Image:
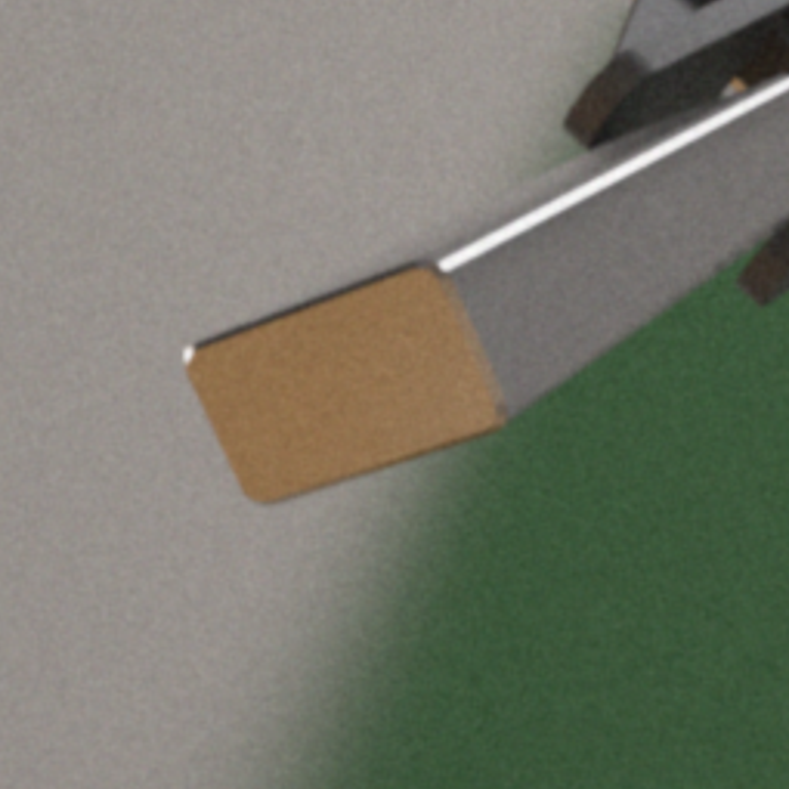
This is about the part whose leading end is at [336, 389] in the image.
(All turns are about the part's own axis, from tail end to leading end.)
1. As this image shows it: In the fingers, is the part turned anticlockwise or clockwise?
clockwise
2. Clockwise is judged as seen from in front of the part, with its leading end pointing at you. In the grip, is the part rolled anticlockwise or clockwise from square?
clockwise
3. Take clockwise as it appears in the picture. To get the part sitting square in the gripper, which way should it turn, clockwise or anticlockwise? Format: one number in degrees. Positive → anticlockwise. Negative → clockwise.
28.2
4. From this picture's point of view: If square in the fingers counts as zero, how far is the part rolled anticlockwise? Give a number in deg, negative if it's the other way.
-28.2
